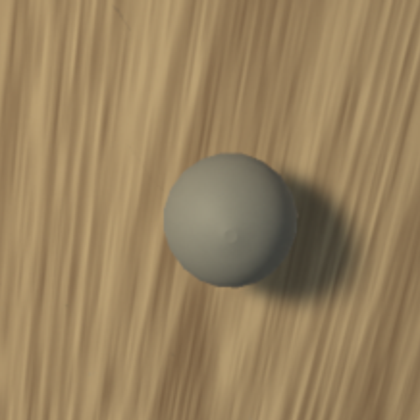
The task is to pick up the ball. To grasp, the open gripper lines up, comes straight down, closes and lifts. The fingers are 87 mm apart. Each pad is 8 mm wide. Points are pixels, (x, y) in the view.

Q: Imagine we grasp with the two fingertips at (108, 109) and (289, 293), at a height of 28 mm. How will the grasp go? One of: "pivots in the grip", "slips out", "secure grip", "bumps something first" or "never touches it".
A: secure grip
